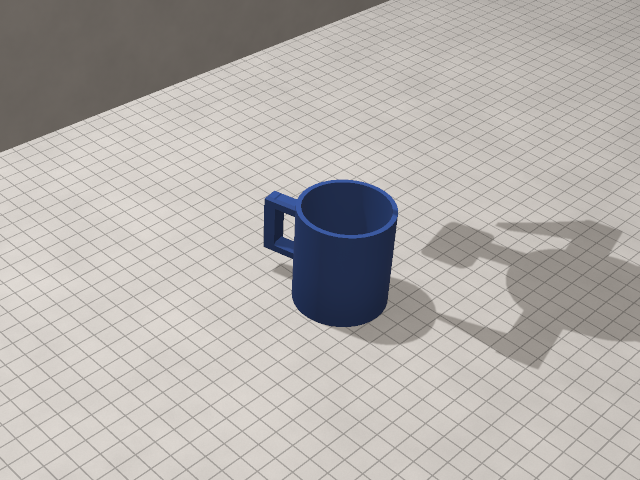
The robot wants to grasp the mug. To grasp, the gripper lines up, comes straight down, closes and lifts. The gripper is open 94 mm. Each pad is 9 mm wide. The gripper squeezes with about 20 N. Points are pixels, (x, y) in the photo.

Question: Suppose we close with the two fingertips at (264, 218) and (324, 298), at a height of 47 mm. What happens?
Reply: A finger hits the mug on the way in.
